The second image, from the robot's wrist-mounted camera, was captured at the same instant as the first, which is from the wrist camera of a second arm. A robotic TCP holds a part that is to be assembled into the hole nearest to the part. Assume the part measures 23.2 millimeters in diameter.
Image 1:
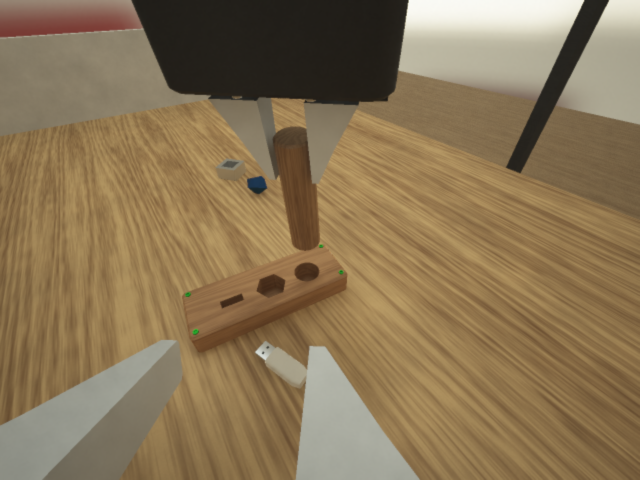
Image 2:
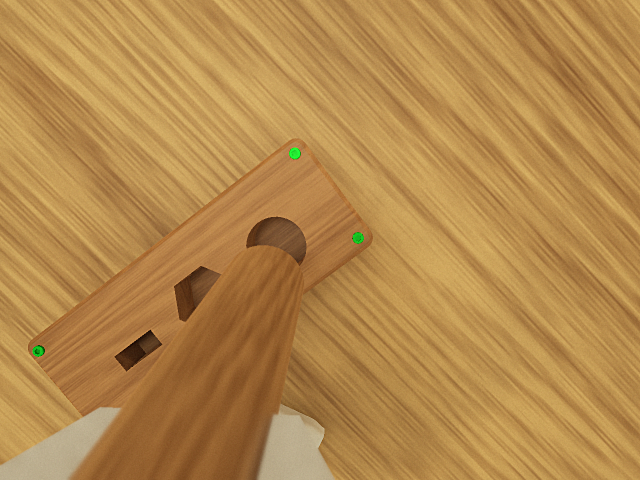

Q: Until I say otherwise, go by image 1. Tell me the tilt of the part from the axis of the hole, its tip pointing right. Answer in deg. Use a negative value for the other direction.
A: 2
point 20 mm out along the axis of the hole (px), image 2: (268, 254)
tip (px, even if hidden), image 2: (265, 281)
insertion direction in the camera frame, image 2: [0.02, -0.12, 0.99]
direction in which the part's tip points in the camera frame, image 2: [0.03, -0.26, 0.97]
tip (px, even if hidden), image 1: (305, 240)
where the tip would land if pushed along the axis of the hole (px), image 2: (282, 258)
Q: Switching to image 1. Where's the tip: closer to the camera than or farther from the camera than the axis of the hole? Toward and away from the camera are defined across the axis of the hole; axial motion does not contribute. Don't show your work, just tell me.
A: closer
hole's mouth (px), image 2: (276, 246)
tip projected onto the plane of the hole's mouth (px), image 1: (308, 275)
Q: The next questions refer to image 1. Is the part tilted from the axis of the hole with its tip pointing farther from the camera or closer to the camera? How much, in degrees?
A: 8° farther
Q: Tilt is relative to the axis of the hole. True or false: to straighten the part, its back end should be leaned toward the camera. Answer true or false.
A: false
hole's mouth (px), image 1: (306, 271)
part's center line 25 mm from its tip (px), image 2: (249, 316)
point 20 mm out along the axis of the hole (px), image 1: (305, 256)
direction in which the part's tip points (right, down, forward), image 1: [0.04, 0.65, 0.76]
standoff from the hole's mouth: 43.0 mm
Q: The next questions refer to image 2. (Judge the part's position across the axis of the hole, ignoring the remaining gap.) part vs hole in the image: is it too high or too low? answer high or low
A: low
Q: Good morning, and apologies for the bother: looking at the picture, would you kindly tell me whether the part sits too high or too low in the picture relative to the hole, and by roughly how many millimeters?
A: Too low, by 4.6 mm
